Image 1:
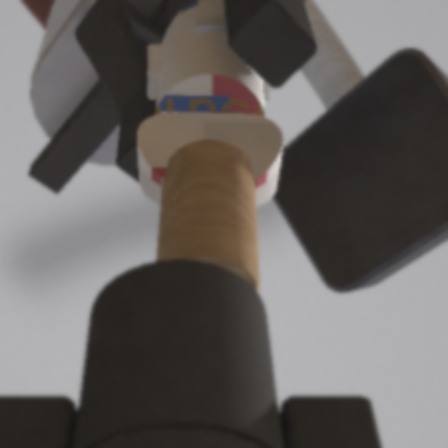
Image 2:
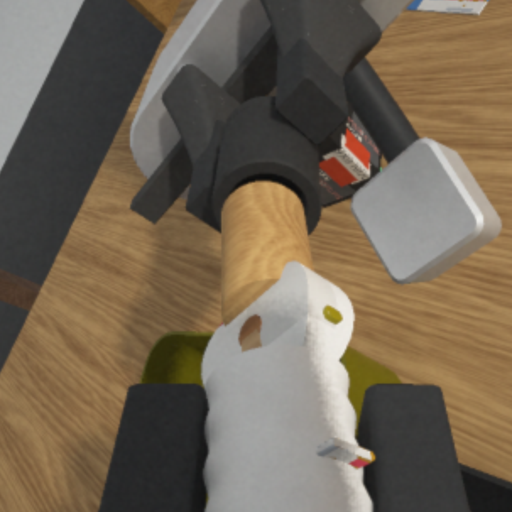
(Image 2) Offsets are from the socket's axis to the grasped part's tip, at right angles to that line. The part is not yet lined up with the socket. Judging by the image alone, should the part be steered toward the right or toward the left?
Toward the right
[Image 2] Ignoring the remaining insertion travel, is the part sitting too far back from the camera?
No.
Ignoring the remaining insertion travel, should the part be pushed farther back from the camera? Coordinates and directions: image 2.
Yes.
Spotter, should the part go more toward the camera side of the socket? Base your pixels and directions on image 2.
No
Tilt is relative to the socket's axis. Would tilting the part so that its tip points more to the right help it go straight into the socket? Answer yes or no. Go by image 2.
yes
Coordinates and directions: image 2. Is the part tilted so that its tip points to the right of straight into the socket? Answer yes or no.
no
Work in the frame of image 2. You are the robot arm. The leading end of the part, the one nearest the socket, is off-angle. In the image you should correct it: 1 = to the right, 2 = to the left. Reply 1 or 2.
1
